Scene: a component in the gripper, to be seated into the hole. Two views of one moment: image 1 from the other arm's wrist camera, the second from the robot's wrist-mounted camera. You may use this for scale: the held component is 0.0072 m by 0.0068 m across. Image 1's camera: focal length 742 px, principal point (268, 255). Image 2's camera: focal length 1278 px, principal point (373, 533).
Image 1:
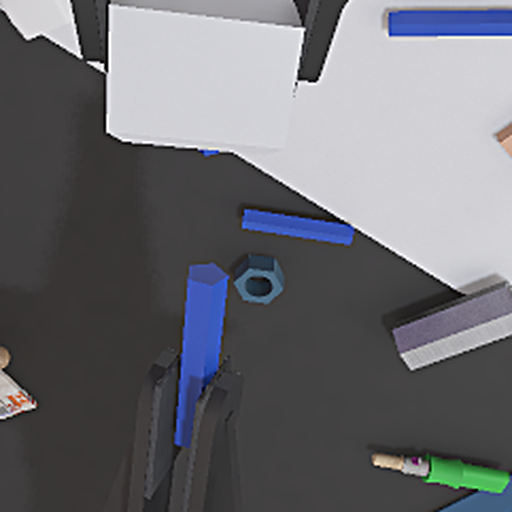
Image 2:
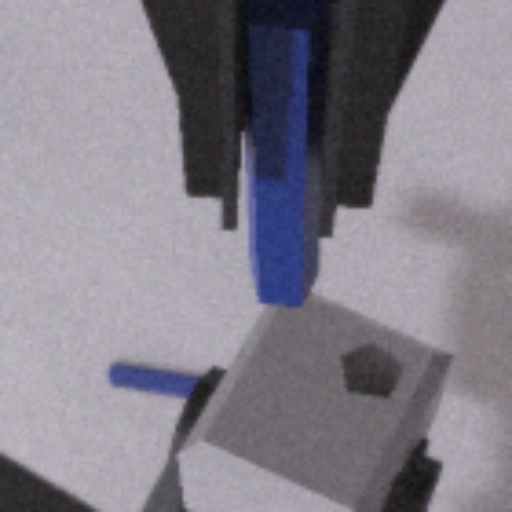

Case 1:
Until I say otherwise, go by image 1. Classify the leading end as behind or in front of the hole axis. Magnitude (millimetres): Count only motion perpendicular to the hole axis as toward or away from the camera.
In front, 9.1 mm

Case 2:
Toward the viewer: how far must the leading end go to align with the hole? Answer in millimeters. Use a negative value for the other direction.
-9.1

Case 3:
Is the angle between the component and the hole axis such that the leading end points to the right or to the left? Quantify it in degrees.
Left, 1 degree

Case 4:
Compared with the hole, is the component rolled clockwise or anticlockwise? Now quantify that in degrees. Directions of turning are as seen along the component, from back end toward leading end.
Anticlockwise, 2 degrees

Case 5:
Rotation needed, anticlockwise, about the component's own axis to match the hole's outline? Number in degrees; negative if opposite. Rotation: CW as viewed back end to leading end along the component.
-2
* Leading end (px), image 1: (206, 273)
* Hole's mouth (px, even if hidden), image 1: (171, 99)
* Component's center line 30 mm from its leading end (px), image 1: (194, 402)
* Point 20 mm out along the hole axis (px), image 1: (163, 206)
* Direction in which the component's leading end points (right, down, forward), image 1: [0.12, -0.85, -0.52]
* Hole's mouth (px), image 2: (371, 370)
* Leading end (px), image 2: (283, 280)
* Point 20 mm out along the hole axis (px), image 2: (386, 283)
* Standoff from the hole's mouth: 27.4 mm
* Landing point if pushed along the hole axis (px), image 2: (278, 401)
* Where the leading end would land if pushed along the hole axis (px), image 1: (223, 127)
